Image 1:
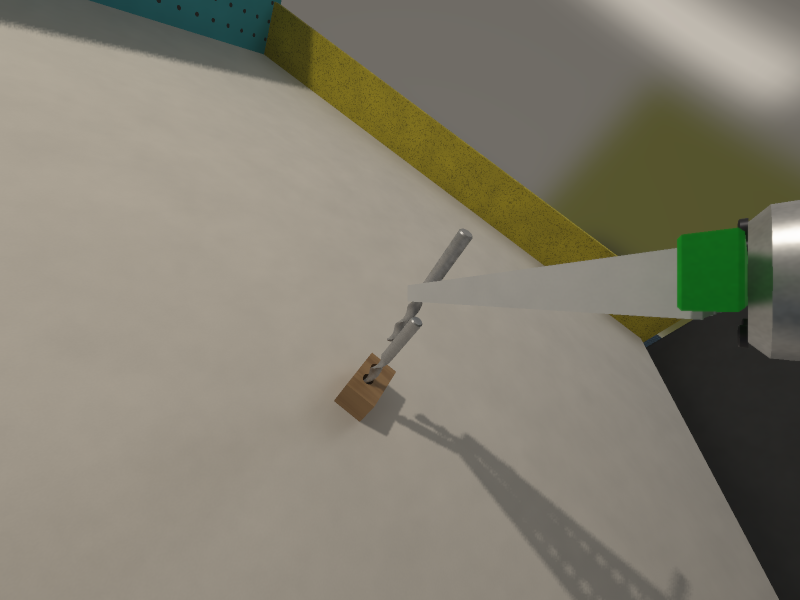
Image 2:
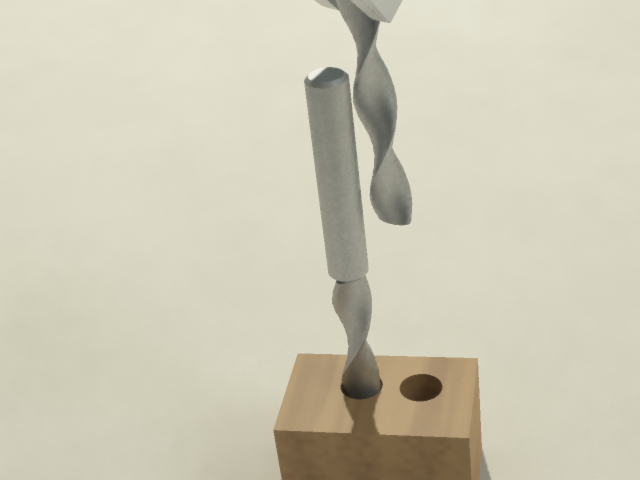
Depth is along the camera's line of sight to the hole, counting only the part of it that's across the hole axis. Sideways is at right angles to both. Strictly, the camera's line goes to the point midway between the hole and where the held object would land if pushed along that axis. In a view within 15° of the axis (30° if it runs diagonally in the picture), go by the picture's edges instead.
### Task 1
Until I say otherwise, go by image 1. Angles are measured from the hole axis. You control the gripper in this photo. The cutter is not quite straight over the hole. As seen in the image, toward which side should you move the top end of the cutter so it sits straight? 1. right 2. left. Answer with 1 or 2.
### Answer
1

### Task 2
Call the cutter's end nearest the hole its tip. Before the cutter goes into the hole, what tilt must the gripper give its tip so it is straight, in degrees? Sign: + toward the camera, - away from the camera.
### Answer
+4°

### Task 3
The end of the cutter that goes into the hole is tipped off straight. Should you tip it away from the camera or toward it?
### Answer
toward

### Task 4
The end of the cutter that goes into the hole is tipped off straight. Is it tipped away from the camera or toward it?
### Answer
away

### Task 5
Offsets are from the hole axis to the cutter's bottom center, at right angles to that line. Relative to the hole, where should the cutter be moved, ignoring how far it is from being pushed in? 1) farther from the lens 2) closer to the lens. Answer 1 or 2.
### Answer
1

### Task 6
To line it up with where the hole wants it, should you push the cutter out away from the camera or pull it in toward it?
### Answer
Push out

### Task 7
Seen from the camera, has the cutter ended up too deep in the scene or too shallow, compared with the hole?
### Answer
Too shallow

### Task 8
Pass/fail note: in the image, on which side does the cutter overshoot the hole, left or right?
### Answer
Left
